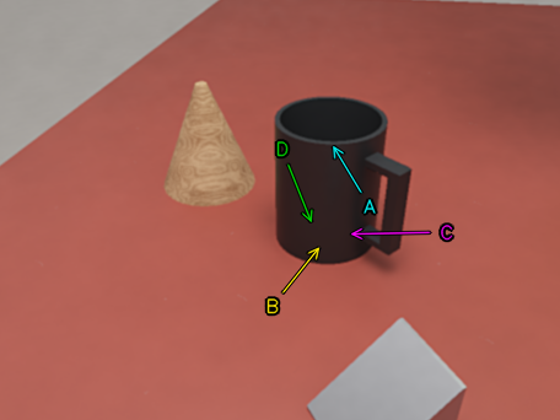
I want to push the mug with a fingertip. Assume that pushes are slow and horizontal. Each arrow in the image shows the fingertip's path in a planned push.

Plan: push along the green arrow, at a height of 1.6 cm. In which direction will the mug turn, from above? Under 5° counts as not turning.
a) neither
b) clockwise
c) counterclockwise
c
